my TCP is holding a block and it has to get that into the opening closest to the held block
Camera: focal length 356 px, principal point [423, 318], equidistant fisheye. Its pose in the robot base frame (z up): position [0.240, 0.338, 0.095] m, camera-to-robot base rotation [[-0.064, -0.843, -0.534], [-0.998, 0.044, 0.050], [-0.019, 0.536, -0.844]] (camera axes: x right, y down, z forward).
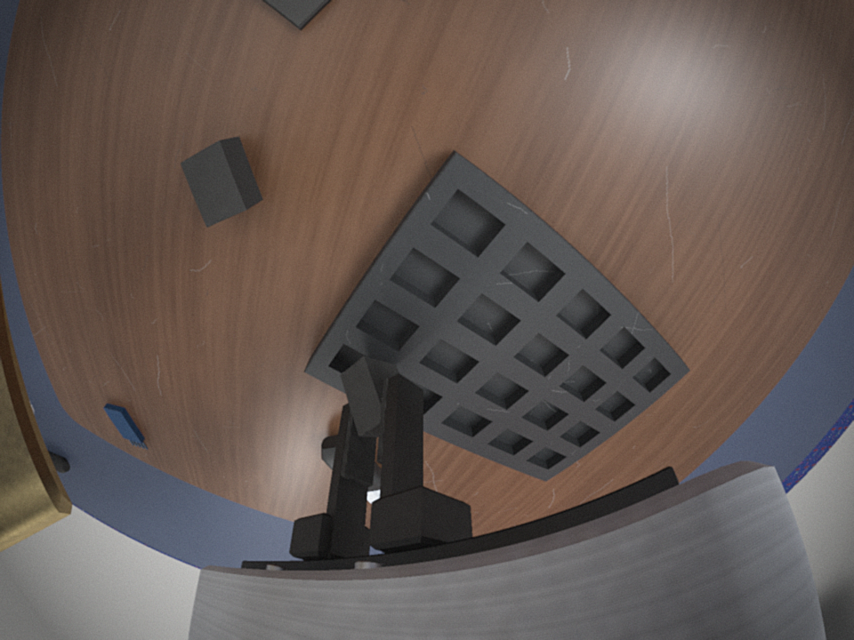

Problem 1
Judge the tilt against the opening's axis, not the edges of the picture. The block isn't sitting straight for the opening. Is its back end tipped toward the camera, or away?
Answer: Away
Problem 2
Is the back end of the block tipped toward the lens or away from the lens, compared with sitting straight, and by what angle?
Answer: Away from the lens, 16°
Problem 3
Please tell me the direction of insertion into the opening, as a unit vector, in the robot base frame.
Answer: [0.00, 0.00, -1.00]
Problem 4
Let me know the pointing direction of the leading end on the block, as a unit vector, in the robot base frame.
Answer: [0.39, 0.35, -0.85]
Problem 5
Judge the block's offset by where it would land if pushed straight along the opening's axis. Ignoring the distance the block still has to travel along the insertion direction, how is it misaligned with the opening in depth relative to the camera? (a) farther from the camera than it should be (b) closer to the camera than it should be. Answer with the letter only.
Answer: b
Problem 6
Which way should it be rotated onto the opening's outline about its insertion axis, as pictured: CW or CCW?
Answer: CCW
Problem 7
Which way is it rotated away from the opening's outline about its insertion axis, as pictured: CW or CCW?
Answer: CW
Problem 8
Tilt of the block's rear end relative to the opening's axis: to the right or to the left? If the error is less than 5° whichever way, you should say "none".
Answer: Right
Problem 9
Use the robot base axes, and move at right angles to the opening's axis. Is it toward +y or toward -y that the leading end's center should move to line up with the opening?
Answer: +y
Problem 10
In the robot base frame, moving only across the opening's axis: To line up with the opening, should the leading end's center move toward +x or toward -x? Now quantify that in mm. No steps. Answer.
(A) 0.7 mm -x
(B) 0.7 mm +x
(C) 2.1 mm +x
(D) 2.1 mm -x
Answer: D
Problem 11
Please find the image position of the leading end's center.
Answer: [368, 369]
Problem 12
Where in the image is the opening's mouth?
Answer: [356, 366]
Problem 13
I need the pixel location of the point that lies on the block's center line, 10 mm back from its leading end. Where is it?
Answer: [378, 397]
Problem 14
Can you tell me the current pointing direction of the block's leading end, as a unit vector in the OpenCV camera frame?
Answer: [-0.36, -0.77, 0.53]
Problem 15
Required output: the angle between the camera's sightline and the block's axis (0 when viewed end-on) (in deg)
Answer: 63°
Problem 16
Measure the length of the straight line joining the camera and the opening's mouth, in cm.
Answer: 11.6 cm
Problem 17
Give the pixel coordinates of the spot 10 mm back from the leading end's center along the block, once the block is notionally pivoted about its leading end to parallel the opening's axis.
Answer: [363, 391]
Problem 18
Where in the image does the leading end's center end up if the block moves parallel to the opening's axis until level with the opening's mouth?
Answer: [370, 361]
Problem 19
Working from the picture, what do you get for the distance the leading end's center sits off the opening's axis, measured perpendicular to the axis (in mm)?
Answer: 5.4 mm
